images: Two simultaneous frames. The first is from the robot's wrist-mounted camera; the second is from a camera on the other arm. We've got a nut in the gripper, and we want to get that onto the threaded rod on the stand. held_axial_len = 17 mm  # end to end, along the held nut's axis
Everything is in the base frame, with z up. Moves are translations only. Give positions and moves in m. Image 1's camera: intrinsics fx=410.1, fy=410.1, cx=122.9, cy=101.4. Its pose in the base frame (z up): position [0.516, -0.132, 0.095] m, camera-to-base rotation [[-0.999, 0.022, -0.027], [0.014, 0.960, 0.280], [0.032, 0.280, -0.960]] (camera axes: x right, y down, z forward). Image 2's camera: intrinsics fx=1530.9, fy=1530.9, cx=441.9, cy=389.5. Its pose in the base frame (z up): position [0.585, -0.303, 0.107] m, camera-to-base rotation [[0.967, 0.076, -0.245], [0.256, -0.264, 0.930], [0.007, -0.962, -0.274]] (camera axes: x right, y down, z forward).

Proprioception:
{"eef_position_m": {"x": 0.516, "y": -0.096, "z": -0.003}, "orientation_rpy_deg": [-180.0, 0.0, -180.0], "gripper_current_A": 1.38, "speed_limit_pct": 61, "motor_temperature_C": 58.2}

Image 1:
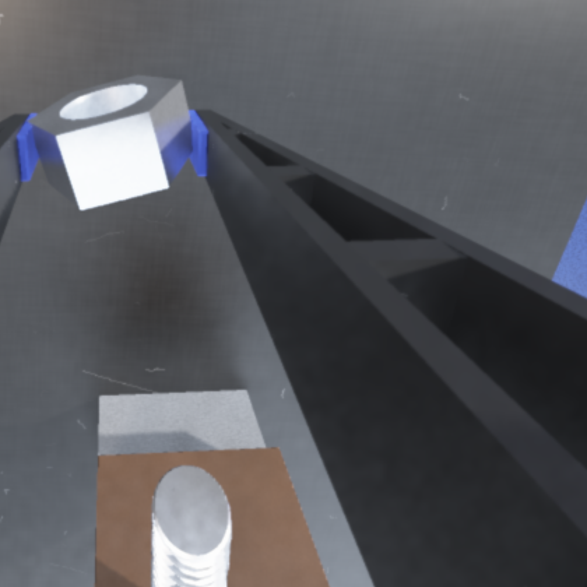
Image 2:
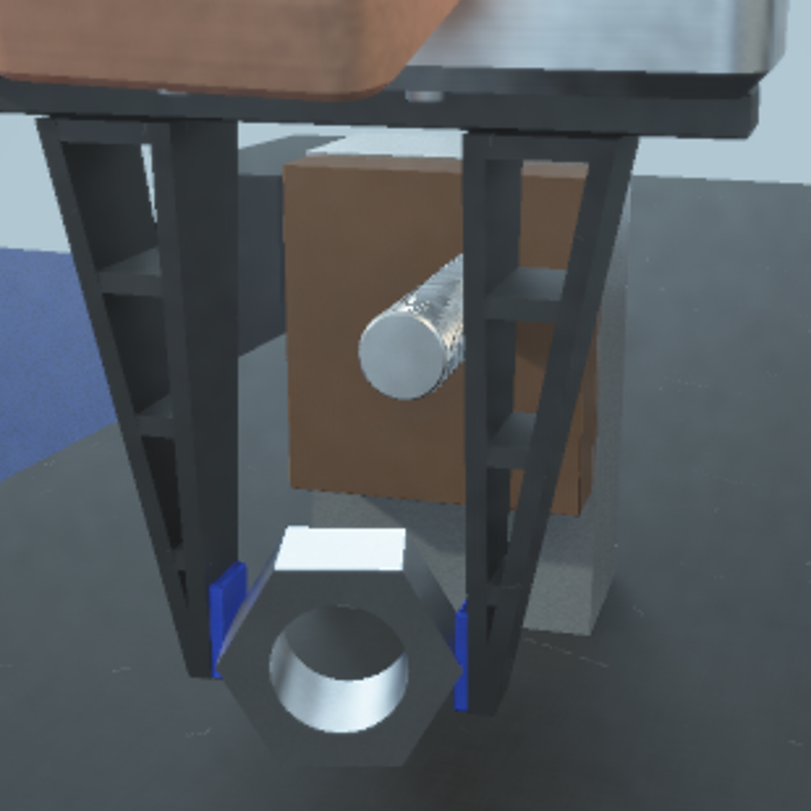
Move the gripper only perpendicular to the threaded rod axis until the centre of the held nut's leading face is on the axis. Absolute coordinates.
{"x": 0.501, "y": -0.096, "z": 0.019}
